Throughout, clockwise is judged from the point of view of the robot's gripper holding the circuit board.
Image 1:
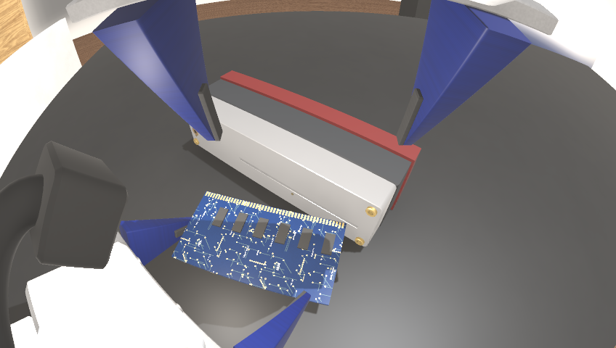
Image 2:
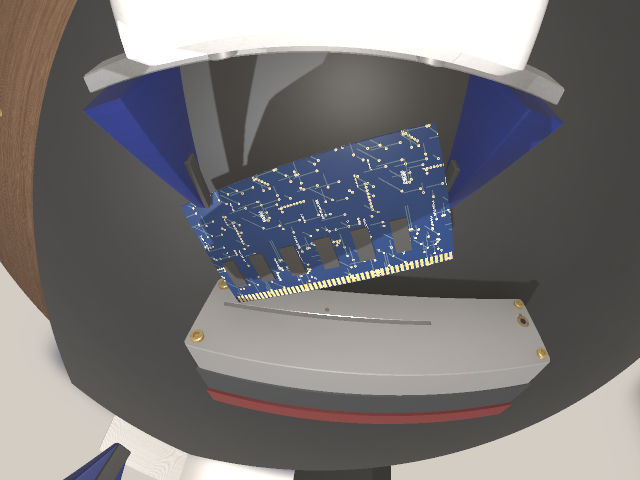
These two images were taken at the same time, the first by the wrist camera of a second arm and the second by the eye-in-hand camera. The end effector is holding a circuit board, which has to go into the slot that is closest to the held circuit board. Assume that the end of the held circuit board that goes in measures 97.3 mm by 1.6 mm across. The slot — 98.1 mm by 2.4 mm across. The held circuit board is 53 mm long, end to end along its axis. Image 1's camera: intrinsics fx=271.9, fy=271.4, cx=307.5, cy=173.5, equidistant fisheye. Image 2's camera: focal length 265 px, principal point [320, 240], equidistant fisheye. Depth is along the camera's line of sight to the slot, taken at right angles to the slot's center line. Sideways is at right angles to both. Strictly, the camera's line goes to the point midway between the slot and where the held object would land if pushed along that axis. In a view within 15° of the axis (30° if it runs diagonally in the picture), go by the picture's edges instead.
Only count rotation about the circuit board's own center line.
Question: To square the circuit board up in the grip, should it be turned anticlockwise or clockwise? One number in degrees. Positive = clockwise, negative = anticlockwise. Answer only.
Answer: -6.0

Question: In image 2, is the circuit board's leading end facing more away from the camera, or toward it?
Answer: Away
